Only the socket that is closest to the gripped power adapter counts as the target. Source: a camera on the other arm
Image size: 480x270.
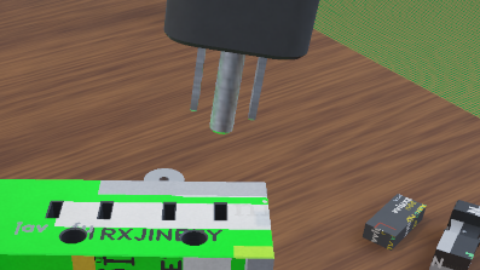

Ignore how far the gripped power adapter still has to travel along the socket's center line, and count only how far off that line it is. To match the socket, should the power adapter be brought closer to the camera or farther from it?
Farther

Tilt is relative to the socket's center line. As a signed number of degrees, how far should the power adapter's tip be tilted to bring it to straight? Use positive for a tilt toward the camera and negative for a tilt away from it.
-5°

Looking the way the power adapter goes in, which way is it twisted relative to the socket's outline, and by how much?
Clockwise, 4°

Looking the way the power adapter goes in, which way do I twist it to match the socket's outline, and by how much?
Counterclockwise, 4°

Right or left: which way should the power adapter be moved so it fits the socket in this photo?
left

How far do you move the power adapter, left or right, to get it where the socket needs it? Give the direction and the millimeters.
6 mm left

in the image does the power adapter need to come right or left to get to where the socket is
left

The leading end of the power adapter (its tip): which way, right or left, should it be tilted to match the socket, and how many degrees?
Right, 7°
